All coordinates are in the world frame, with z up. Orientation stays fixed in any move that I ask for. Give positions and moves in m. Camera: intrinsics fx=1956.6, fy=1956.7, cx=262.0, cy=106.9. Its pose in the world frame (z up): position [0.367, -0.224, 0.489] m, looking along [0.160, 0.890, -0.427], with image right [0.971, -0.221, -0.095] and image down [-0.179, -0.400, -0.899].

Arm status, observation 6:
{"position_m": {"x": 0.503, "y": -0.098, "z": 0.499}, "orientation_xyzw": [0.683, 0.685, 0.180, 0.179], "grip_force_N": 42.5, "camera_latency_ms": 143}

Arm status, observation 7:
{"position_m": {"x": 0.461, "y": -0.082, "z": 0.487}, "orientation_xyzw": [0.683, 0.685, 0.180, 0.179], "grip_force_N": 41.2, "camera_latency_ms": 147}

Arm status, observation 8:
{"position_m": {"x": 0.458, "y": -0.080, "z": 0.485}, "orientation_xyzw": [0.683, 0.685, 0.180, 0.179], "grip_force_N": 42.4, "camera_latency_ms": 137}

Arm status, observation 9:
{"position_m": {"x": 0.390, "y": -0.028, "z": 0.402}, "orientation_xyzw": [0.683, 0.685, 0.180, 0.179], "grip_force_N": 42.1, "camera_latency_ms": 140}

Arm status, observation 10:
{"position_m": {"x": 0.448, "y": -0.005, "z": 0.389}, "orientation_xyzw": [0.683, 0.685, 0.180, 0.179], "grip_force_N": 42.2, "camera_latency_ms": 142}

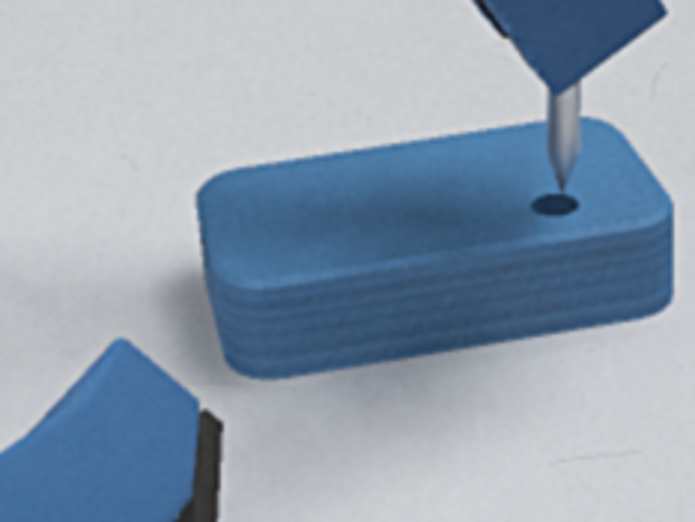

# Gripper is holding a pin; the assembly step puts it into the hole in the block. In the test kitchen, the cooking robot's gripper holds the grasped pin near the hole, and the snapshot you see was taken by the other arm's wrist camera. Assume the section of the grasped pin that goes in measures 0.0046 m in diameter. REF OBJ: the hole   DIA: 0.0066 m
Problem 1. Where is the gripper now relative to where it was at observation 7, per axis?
{"x": -0.013, "y": 0.077, "z": -0.098}
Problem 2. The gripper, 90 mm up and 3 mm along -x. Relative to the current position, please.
{"x": -0.003, "y": 0.000, "z": 0.090}
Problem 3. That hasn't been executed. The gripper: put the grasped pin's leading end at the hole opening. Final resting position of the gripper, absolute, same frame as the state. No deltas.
{"x": 0.447, "y": -0.005, "z": 0.387}
